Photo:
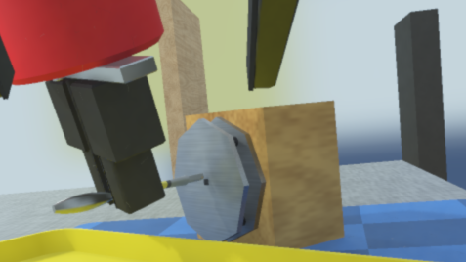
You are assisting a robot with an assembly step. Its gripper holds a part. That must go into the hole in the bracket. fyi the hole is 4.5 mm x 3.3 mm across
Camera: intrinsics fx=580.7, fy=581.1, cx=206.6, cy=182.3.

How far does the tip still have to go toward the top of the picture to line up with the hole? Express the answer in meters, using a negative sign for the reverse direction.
-0.0030
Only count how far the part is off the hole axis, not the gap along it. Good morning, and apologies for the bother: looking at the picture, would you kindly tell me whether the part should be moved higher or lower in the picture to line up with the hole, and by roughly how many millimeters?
Lower, by 3.0 mm
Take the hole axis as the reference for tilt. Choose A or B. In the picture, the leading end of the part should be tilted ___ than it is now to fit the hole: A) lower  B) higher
A
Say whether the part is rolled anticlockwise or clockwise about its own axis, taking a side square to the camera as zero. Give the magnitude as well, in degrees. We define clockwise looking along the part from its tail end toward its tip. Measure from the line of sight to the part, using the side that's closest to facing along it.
Unclear from this view: somewhere between 19° clockwise and 36° anticlockwise. A closer look or another angle would help.
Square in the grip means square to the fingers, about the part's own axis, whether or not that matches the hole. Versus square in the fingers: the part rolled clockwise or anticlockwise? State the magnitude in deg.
Unclear from this view: somewhere between 14° anticlockwise and 70° anticlockwise. I'd look again from closer, or from another side.
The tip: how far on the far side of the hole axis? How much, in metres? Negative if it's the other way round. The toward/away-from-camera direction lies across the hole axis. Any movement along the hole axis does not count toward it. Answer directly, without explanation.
+0.0004
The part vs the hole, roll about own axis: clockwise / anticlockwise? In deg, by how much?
Hard to tell from this view: probably between 27° clockwise and 28° anticlockwise. A closer look or another angle would help.
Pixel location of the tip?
[201, 176]
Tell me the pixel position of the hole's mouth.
[206, 182]
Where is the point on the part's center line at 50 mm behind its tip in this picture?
[109, 196]
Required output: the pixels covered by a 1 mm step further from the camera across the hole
1.1
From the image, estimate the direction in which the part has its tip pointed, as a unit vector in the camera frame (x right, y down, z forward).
[0.82, -0.19, 0.54]
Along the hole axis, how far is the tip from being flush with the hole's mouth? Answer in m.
0.0017 m
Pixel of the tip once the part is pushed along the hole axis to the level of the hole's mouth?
[204, 176]
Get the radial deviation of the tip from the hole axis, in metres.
0.0031 m
